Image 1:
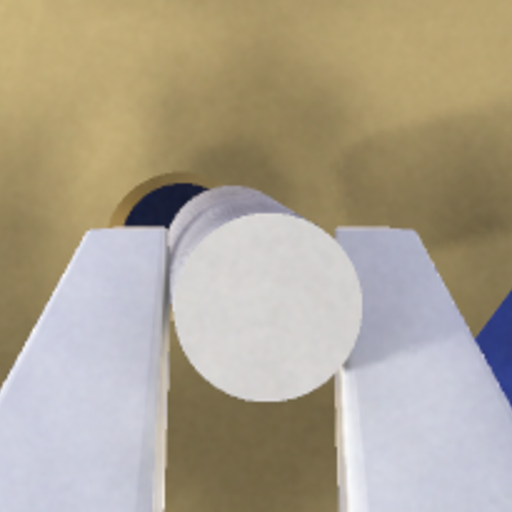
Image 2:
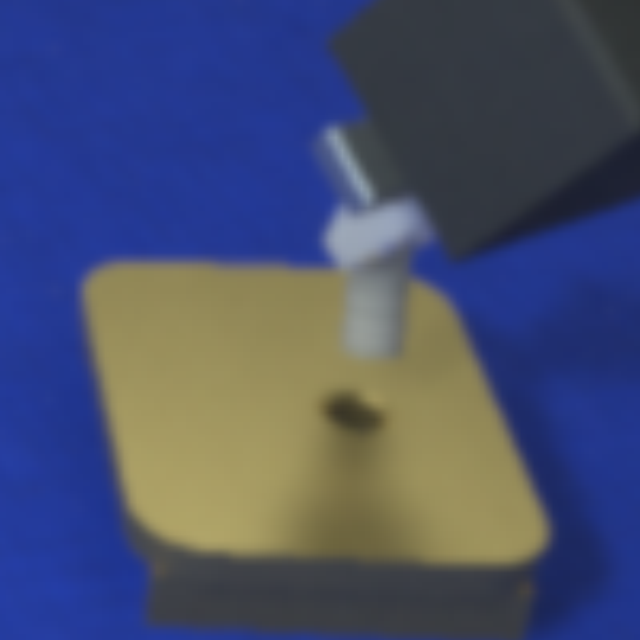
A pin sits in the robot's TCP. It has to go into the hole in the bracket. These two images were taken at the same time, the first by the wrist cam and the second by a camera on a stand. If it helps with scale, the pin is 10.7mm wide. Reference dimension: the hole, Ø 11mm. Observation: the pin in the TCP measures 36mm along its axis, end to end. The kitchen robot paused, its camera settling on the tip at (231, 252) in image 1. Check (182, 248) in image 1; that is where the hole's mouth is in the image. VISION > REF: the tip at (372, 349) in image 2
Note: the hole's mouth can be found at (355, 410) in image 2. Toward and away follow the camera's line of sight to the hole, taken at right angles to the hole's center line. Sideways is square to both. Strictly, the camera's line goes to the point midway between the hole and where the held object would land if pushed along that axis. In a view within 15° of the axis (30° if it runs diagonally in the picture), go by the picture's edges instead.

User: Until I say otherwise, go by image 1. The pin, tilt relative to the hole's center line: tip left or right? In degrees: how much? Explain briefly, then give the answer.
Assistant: Tip at (231, 252)
30 mm back along its center line: (260, 295)
If it were straight, that would be at (225, 384)
The difference has a component of 34.7 px right
At about 16.57 px/mm, that's 34.7 / 16.57 = 2.1 mm
Its rear end leans asin(2.1 / 30) = 4° that way, so its tip points left
Answer: Left, 4 degrees
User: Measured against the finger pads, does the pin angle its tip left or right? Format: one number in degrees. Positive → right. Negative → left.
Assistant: -4
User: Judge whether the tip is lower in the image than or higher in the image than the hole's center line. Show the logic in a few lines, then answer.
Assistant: Tip at (231, 252), hole at (182, 248)
Gap along the axis ≈ 10.4 mm
Pushed straight in, it lands at (233, 220)
Its miss has a component of 27.4 px up in the image
Scale that way ≈ 11.24 px/mm
Offset = 27.4 / 11.24 = 2.4 mm
Answer: Higher
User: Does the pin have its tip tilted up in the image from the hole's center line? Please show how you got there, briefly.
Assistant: Tip at (231, 252)
30 mm back along its center line: (260, 295)
If it were straight, that would be at (225, 384)
The difference has a component of 85.4 px up in the image
At about 15.83 px/mm, that's 85.4 / 15.83 = 5.4 mm
Its rear end leans asin(5.4 / 30) = 10° that way, so its tip points down in the image
Answer: No
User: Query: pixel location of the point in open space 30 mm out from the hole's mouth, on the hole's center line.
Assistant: (163, 364)
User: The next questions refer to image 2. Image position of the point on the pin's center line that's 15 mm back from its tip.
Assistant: (378, 270)
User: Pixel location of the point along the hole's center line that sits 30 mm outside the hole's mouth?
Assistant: (382, 267)
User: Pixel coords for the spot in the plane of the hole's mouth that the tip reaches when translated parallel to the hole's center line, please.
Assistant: (363, 397)
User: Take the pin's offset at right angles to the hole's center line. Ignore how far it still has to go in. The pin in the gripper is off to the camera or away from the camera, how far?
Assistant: Away from the camera, 4.9 mm.
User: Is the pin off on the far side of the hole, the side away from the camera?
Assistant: Yes
